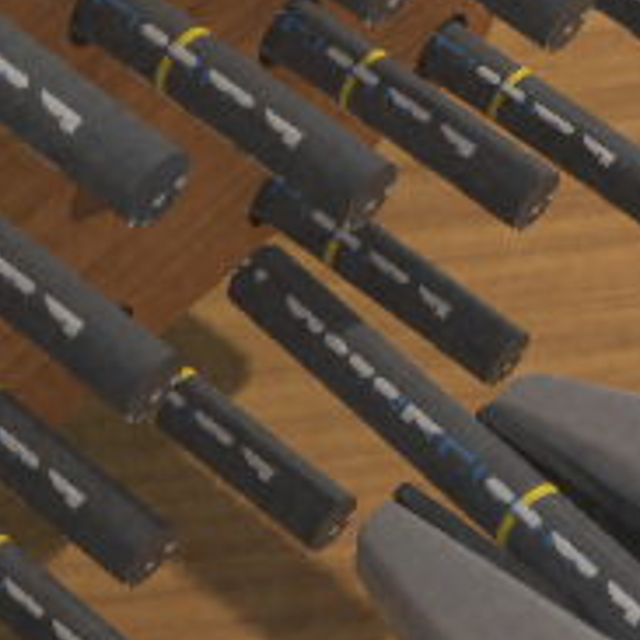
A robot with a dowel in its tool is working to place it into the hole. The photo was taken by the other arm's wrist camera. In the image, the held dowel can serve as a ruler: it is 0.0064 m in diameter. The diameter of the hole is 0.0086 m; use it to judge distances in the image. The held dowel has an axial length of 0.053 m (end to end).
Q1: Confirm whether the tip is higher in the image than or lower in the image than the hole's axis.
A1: Higher
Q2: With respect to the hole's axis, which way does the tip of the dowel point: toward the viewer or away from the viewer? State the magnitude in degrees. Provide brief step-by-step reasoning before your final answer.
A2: If it were straight, the dowel would be seen about 69° from end-on
It's seen about 60° from end-on
Its tail end leans 69 - 60 = 9° toward the viewer, so its tip points away from the viewer
Answer: Away, 9 deg
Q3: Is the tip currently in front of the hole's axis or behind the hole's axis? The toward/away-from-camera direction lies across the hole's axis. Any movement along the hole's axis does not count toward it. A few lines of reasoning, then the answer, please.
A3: Tip at (255, 274), hole at (103, 184)
Gap along the axis ≈ 18.3 mm
Pushed straight in, it lands at (100, 157)
Its miss has a component of 18.8 px toward the viewer
Scale that way ≈ 4.69 px/mm
Offset = 18.8 / 4.69 = 4.0 mm
Answer: In front
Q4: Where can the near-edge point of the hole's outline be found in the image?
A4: (87, 172)
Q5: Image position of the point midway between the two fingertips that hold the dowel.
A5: (438, 464)
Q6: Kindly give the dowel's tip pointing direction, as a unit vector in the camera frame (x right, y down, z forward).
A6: [-0.59, -0.55, 0.59]
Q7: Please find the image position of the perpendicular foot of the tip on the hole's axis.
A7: (256, 301)
